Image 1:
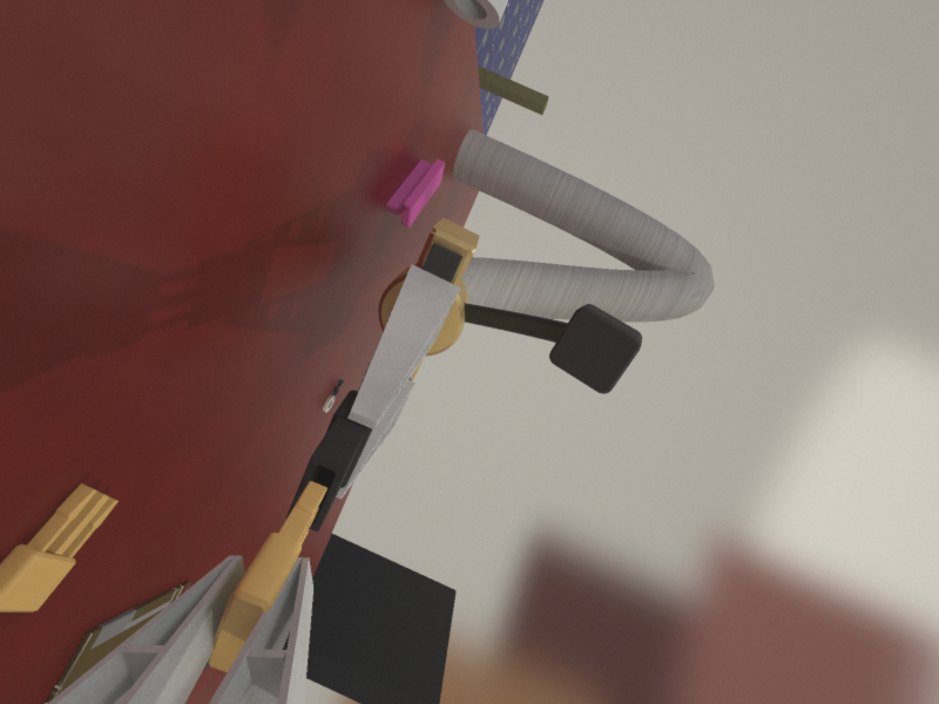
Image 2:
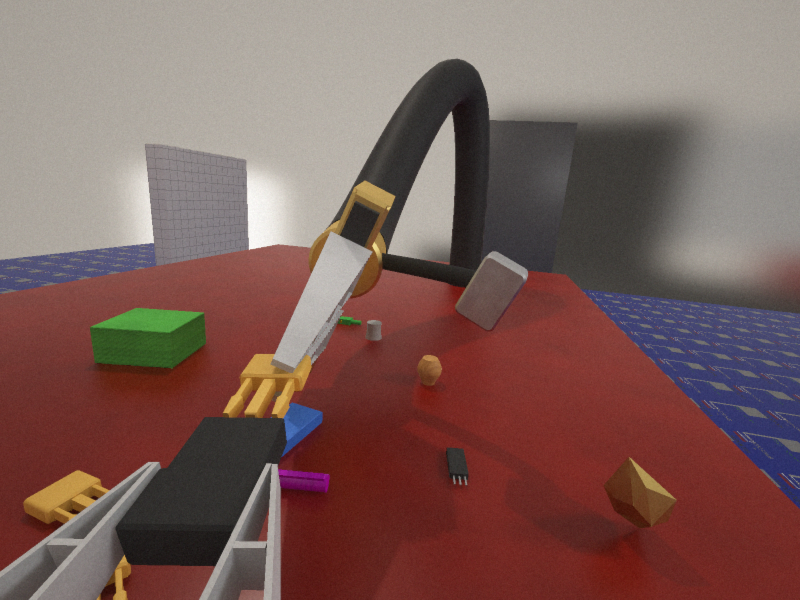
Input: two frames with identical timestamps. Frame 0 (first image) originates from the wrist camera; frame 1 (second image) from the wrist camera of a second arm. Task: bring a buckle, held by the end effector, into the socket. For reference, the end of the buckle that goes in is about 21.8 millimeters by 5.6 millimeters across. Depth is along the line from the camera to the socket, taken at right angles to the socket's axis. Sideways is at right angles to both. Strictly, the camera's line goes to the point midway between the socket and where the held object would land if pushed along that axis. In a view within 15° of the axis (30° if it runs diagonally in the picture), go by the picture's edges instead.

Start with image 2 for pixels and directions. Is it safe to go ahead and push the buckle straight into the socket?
Yes. It's lined up and straight, so slide it straight in.

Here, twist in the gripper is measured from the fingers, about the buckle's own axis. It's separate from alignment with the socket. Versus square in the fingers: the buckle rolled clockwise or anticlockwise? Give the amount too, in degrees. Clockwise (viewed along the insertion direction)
26° clockwise
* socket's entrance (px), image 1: (314, 495)
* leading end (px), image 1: (308, 508)
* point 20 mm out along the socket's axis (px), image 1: (287, 544)
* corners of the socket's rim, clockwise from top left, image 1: (316, 463), (337, 472), (313, 525), (293, 517)
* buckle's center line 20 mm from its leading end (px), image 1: (278, 561)
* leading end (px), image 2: (250, 419)
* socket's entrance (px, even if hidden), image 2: (246, 430)
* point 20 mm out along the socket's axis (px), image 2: (265, 395)
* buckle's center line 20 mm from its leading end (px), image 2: (268, 387)
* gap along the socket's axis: 5.2 mm
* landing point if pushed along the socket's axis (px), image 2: (245, 429)
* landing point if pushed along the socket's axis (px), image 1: (314, 496)
